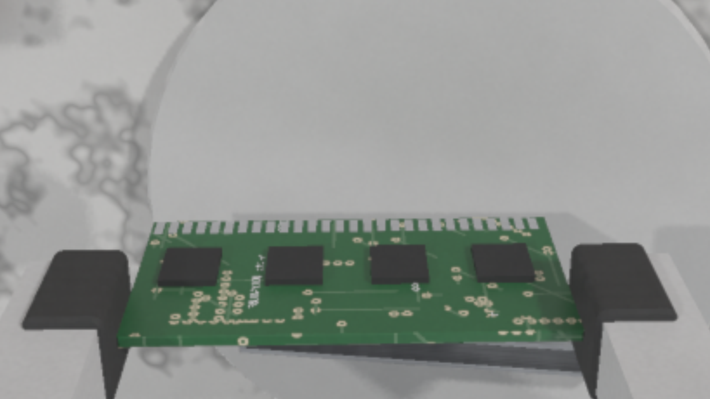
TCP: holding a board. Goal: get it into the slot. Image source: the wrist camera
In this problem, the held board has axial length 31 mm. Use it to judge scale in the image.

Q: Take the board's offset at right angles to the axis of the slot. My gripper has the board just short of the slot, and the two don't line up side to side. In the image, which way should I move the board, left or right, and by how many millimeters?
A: Right, 15.8 mm
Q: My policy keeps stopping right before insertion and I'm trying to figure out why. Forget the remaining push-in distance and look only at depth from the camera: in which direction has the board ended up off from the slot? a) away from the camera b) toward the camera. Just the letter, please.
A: b
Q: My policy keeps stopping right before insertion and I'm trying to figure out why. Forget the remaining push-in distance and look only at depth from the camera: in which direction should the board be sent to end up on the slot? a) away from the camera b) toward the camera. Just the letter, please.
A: a
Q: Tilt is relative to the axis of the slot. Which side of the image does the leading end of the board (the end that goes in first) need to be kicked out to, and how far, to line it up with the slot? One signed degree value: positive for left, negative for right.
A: -9°
